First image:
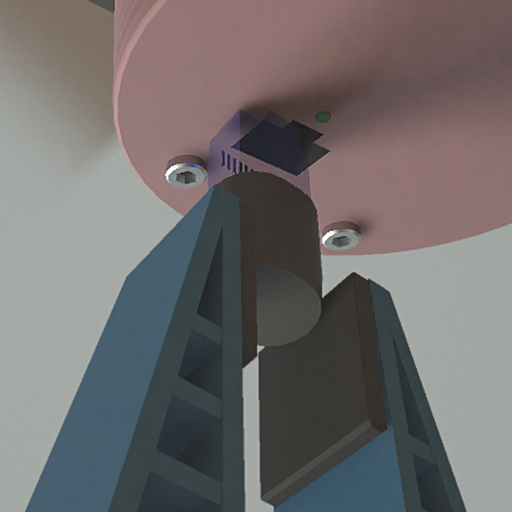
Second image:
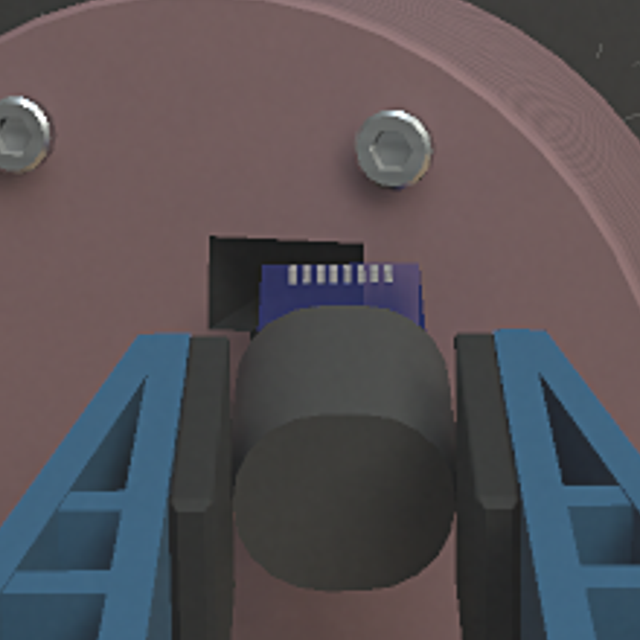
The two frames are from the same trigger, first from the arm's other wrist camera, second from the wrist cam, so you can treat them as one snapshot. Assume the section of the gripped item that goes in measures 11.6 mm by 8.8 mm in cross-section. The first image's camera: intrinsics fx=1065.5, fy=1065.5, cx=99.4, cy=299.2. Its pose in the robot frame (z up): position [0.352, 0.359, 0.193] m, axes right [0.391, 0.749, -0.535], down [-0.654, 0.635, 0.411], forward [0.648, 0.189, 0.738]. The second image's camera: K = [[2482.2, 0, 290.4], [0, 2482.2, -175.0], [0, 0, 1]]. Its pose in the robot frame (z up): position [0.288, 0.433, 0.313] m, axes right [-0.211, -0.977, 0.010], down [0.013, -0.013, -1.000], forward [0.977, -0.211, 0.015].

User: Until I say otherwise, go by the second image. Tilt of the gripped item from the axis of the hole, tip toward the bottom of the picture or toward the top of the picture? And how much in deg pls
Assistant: up, 12°

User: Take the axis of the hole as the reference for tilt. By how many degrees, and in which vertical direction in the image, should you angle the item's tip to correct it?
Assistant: 12° down

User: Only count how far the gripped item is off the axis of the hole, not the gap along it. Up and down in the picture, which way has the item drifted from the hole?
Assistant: Down

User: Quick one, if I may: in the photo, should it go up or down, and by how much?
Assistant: Up, 1 mm

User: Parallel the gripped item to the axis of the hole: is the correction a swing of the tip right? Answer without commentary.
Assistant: yes
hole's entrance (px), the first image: (280, 149)
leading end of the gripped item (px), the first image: (258, 145)
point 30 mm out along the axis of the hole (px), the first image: (296, 339)
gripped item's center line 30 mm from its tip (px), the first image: (261, 293)
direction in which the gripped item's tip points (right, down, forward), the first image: [0.10, -0.68, 0.73]
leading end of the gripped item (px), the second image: (341, 304)
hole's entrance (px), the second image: (285, 286)
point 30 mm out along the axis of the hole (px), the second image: (170, 363)
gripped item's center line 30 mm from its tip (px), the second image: (343, 488)
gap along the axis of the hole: 0.2 cm
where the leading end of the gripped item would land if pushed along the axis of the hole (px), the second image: (347, 300)
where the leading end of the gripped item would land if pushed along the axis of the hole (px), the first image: (257, 134)
